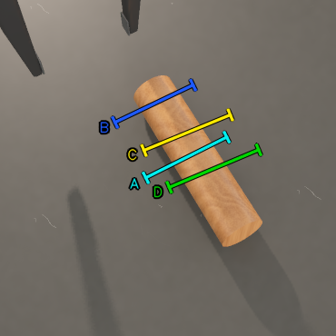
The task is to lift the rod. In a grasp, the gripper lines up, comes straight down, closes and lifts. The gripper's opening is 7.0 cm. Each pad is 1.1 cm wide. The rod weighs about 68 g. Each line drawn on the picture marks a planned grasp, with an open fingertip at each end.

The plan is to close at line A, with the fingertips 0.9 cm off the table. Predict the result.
It's held firmly, and lifts cleanly.
